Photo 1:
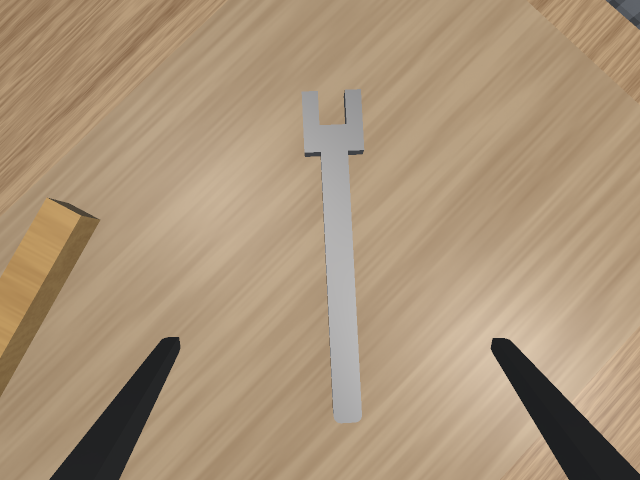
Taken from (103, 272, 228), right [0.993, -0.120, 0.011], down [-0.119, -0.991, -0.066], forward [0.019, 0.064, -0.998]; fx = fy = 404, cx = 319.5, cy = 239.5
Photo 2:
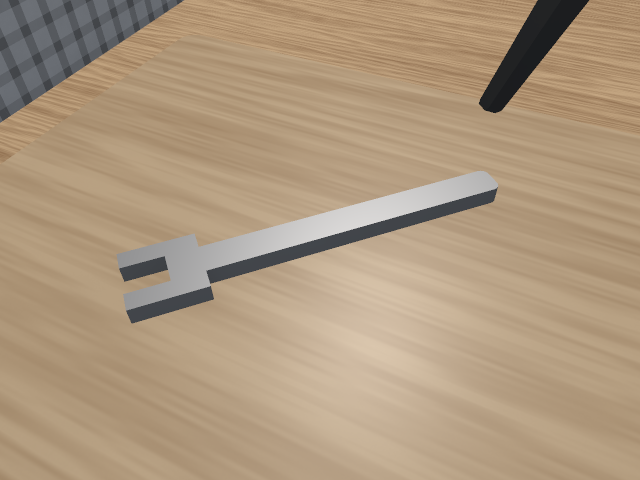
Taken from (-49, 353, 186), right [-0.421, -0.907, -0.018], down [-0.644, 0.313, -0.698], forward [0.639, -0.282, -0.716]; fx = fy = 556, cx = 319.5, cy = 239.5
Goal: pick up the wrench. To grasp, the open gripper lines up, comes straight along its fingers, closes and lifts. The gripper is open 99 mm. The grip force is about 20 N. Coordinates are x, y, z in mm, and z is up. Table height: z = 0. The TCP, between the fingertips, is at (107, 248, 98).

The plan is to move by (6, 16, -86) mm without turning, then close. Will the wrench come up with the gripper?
No

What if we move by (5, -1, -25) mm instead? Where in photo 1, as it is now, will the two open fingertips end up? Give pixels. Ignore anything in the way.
(216, 331) and (476, 332)

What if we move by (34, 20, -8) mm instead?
(283, 265) and (571, 266)
